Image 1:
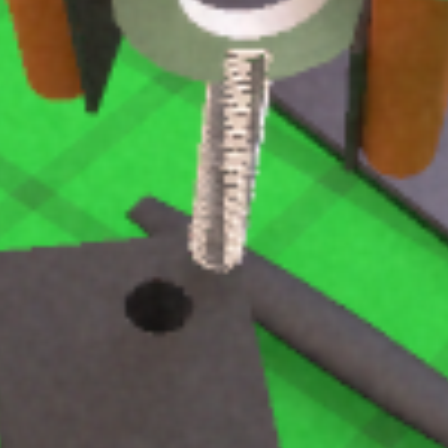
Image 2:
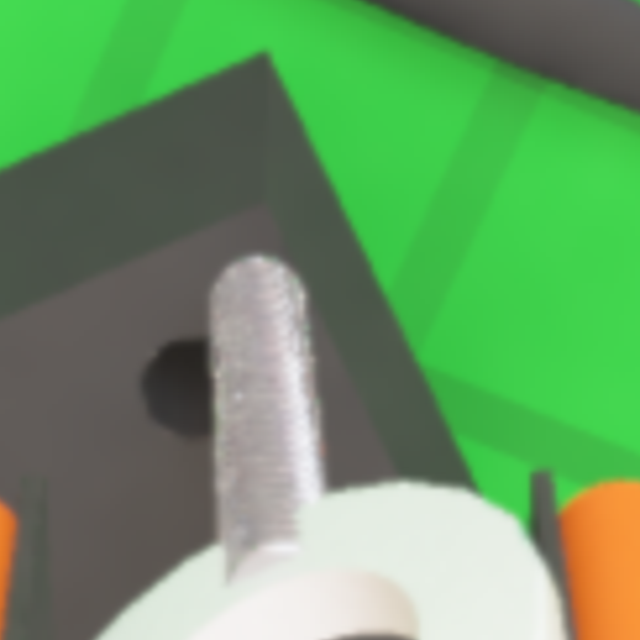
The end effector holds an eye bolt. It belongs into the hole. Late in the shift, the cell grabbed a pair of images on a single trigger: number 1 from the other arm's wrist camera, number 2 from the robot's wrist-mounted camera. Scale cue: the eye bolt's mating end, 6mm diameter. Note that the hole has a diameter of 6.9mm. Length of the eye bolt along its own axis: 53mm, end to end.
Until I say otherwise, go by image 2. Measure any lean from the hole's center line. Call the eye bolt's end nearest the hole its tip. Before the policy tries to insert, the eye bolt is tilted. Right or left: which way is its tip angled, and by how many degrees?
Left, 3 degrees
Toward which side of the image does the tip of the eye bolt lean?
Left
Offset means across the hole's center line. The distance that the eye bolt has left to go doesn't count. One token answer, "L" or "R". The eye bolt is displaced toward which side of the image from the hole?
R
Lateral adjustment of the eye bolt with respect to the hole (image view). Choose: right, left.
Left
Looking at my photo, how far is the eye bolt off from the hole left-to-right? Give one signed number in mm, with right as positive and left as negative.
+4 mm
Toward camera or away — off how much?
7 mm toward the camera.
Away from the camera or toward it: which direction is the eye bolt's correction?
Away from the camera.
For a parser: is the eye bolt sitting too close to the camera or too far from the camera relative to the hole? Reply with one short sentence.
It is too close to the camera.
